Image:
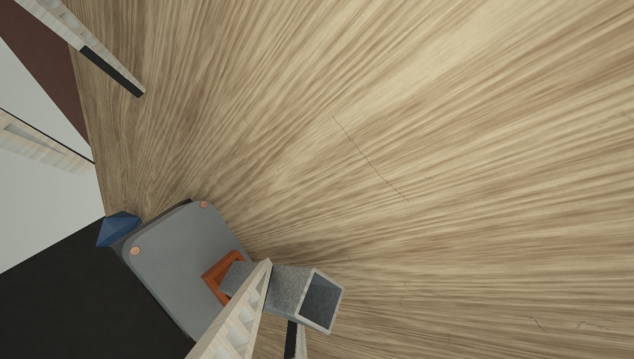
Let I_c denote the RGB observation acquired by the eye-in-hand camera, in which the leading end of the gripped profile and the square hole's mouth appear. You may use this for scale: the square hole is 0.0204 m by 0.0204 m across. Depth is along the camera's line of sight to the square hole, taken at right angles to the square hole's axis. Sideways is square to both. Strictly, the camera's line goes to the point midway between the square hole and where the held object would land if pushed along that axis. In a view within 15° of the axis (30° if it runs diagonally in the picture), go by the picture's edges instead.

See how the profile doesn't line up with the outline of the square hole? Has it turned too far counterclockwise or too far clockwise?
counterclockwise

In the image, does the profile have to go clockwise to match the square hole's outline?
Yes.

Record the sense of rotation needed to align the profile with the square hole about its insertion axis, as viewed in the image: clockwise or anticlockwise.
clockwise

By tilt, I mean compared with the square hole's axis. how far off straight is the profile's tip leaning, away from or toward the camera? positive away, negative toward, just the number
+2.9°

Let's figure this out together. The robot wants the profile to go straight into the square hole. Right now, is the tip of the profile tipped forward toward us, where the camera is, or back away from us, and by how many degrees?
Back away from us, 2.9 degrees.

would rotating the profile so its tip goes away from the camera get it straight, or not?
no

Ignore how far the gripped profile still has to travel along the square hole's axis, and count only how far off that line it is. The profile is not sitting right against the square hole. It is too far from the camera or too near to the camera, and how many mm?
Too near to the camera, by 2 mm.

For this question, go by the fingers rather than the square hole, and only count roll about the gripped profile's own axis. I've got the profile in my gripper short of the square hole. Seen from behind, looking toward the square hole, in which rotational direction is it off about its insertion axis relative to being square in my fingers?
Counter-clockwise

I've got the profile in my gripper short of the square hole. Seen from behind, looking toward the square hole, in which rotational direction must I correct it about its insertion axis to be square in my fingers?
Clockwise

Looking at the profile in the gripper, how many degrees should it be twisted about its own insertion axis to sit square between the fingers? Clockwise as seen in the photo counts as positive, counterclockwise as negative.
22.0°
